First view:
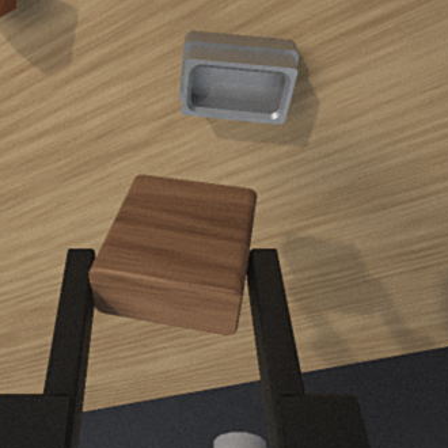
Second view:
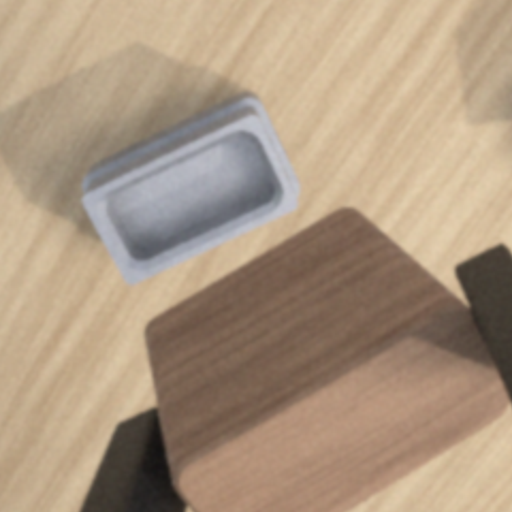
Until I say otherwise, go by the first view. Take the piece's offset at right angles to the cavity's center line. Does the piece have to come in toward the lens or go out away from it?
out
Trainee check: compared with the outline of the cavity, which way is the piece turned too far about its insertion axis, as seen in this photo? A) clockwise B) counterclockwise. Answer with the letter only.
B
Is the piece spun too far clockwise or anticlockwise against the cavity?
anticlockwise
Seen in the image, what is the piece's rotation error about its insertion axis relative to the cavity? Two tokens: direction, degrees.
anticlockwise 3
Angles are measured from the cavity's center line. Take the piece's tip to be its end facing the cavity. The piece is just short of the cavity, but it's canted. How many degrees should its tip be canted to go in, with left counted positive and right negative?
+7°
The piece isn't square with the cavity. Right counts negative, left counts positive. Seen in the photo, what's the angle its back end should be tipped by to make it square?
-7°
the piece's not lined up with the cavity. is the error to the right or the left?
to the left
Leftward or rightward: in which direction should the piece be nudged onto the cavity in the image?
Rightward
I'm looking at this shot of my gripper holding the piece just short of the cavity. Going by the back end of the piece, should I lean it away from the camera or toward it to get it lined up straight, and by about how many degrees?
Away from the camera, 3°
